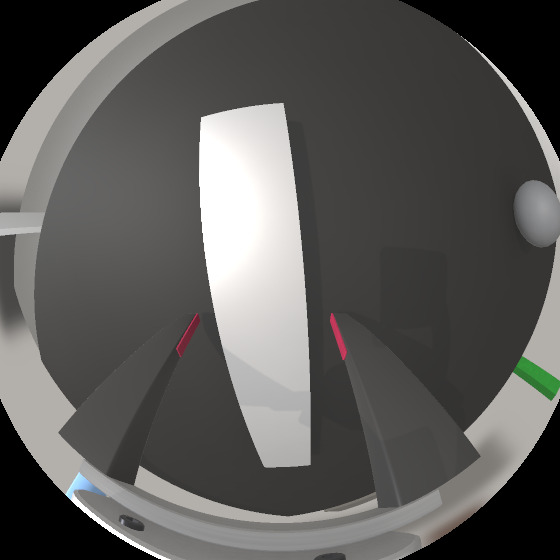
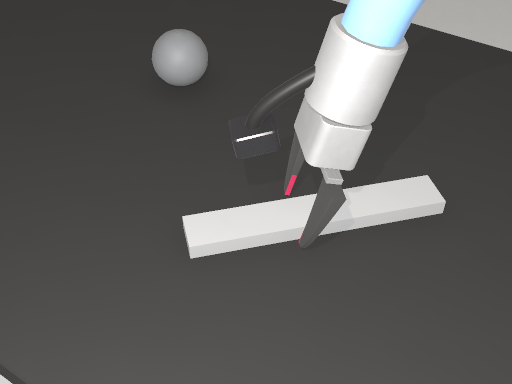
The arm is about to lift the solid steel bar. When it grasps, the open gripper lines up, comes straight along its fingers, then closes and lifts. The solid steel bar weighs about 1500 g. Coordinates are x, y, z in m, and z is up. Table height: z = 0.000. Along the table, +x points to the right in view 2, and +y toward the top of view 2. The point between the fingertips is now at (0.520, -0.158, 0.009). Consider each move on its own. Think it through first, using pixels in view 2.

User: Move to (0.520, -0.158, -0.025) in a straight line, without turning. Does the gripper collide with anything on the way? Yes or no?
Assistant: Path of the gripper's tip: (293, 217) to (292, 240)
Height above the table: 0.009 m to -0.025 m
After 0.009 m, a finger hits the table at (288, 201).
Answer: Yes

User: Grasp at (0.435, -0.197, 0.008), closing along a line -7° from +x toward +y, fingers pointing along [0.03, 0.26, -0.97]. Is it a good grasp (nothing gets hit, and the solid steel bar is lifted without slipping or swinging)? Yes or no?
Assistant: Open fingertips: (172, 243) and (242, 249)
Their height above the table: 0.008 m
Way in: clear.
The fingers overlap it by 0.009 m from their tips.
They meet a corner or a slope.
That's too steep for friction to hold.
Answer: No
